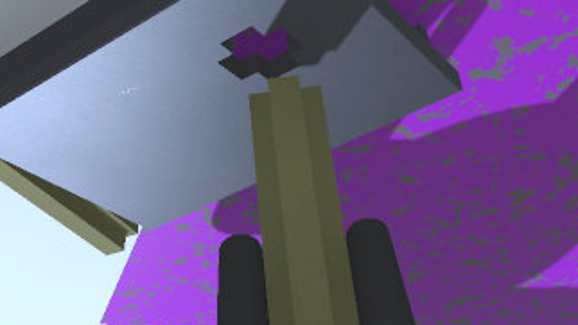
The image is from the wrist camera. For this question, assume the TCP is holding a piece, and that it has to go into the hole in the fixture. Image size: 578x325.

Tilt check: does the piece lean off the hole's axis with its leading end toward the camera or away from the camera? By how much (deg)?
away, 1°
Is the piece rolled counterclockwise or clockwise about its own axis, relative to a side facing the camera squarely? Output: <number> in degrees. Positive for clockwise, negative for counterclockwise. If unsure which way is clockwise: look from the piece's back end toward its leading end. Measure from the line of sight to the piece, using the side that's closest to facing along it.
0
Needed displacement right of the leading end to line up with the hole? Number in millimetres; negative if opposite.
-3.7
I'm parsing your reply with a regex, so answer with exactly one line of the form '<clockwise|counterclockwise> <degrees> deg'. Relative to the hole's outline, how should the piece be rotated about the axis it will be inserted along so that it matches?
counterclockwise 32 deg
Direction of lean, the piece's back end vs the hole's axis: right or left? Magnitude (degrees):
right, 2°
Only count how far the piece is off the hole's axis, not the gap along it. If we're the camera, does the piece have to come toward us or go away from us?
toward us
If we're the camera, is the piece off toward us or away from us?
away from us
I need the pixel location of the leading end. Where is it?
(285,98)
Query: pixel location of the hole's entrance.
(261,54)
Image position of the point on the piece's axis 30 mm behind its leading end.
(305,255)
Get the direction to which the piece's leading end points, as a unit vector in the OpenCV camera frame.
[-0.09, -0.76, 0.64]
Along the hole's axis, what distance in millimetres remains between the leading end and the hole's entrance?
6.5 mm
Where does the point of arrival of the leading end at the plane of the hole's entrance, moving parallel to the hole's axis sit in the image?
(283,69)
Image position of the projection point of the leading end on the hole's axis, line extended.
(263,84)
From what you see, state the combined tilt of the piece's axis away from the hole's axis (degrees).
2°
